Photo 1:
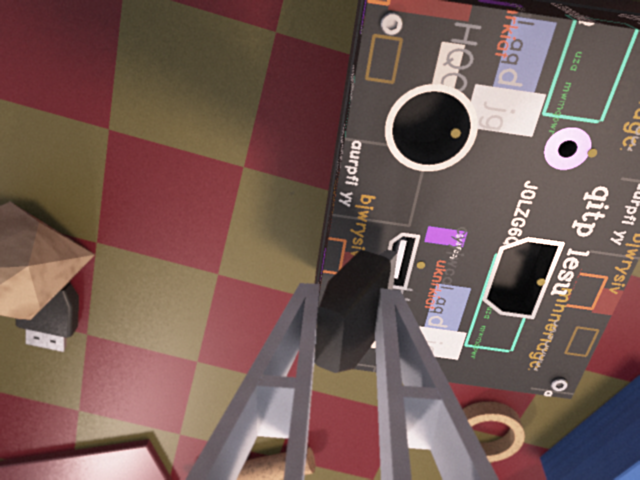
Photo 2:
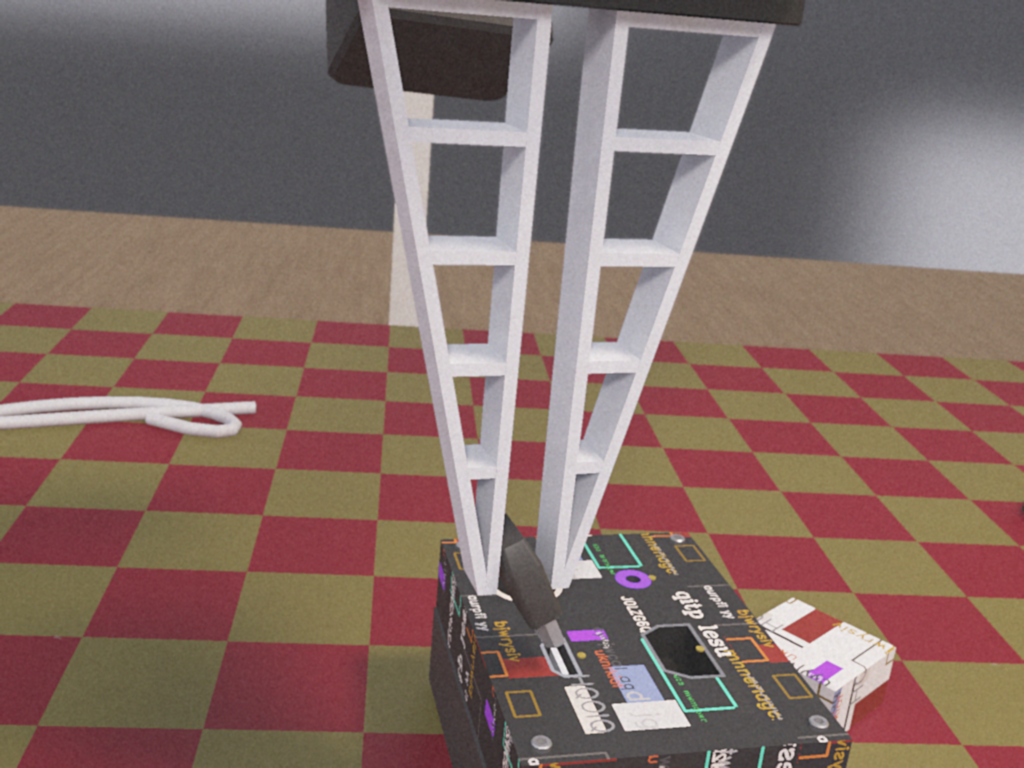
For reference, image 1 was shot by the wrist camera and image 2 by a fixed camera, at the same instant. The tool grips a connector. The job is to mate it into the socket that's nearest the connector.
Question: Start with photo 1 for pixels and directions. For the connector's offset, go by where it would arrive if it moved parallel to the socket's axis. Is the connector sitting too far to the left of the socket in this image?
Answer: Yes
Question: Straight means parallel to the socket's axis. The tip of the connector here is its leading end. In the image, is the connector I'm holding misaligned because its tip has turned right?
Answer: Yes
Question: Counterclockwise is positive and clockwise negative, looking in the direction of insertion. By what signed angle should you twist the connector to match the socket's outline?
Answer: -5°
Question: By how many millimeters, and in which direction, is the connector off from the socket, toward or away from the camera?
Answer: 1.1 mm toward the camera
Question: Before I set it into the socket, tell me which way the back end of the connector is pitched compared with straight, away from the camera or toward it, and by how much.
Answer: Toward the camera by 8°
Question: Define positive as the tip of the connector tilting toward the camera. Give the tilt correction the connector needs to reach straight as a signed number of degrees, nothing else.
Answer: 8
